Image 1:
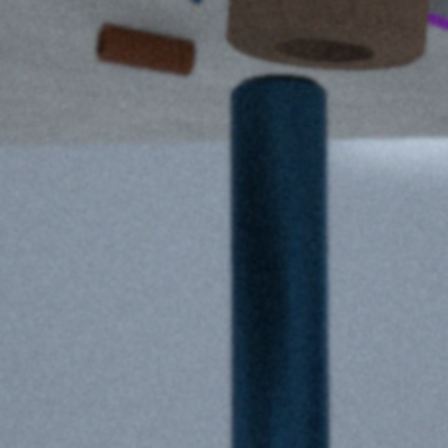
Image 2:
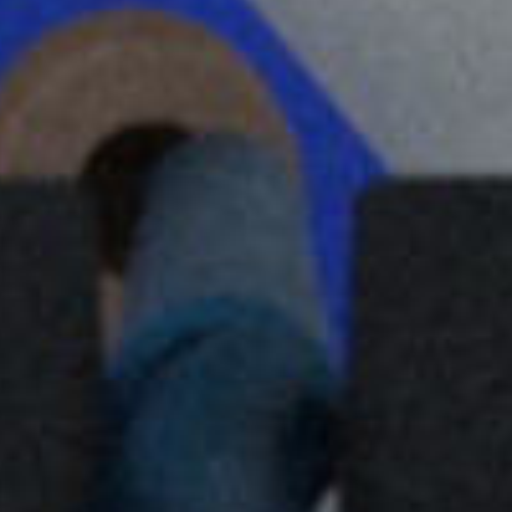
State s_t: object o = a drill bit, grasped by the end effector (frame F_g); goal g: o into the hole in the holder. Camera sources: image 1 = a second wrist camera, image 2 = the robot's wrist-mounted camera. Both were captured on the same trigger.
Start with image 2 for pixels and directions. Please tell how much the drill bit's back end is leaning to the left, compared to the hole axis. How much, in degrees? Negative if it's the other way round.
5.0
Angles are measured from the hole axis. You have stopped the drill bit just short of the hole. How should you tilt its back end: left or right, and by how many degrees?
Right, 5.0°
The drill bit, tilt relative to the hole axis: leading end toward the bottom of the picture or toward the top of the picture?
up
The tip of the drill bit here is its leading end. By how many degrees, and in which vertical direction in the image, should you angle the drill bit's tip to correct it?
5.1° down
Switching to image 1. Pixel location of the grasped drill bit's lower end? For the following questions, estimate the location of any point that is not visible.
(278, 84)
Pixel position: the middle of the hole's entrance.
(324, 51)
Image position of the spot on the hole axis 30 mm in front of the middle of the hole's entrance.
(295, 395)
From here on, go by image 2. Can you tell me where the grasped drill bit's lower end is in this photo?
(223, 209)
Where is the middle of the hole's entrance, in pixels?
(151, 202)
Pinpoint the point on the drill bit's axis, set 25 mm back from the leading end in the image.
(223, 312)
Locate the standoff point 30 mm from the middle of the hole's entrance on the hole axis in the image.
(191, 257)
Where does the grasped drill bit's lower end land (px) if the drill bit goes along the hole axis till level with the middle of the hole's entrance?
(218, 205)
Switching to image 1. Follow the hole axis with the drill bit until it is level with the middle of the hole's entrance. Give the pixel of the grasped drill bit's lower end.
(281, 47)
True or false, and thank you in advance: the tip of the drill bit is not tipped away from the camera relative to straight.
False
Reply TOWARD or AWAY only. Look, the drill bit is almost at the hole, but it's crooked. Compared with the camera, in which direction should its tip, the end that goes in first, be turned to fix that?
TOWARD
